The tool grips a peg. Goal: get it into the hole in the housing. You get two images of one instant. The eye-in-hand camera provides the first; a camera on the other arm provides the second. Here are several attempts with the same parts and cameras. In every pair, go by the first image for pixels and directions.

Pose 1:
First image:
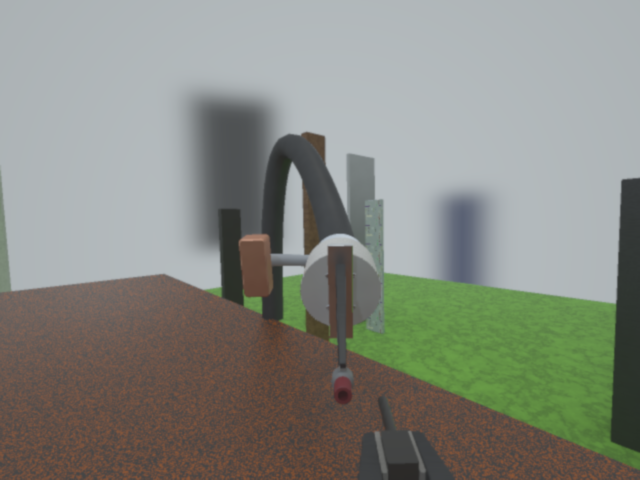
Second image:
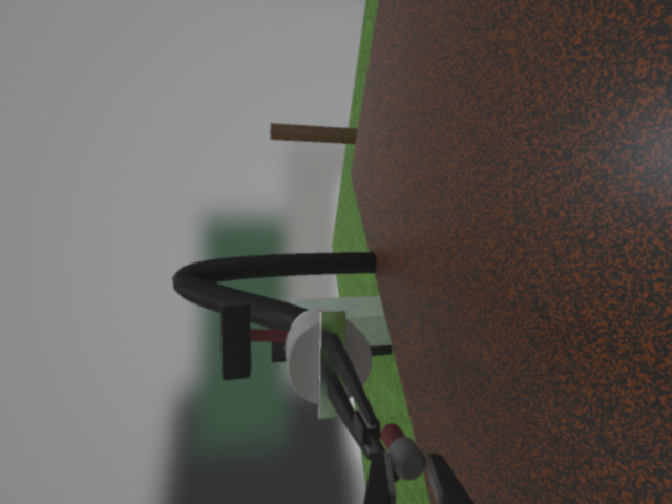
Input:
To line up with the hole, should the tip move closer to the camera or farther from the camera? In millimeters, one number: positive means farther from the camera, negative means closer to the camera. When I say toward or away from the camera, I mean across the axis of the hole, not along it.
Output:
-5
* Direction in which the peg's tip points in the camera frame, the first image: [0.04, 0.00, 1.00]
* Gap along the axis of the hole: 0 mm

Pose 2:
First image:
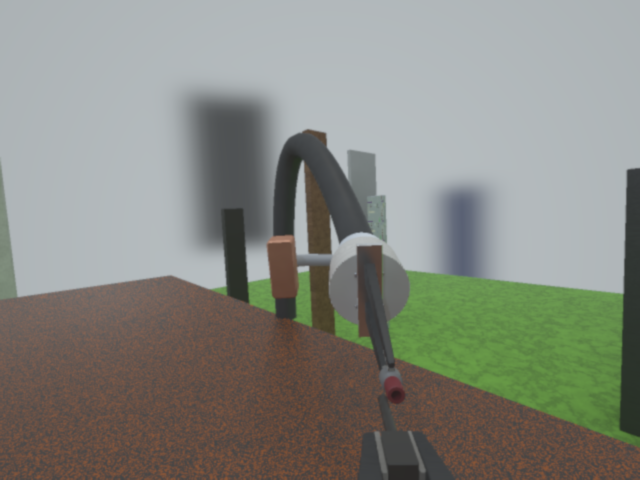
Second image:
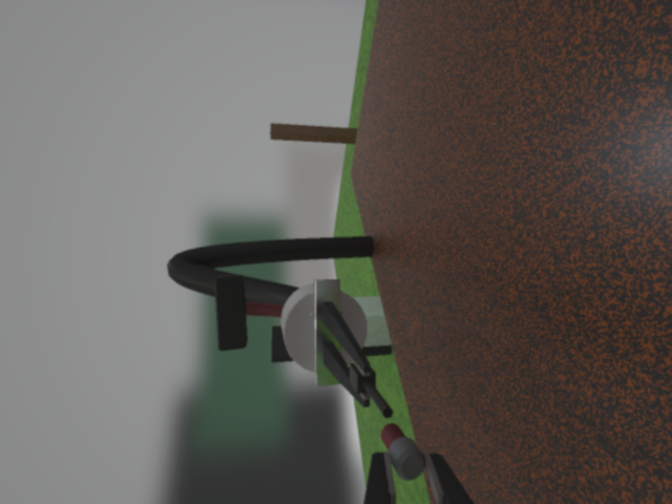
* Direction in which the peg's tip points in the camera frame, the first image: [0.03, -0.03, 1.00]
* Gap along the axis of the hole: 3 mm
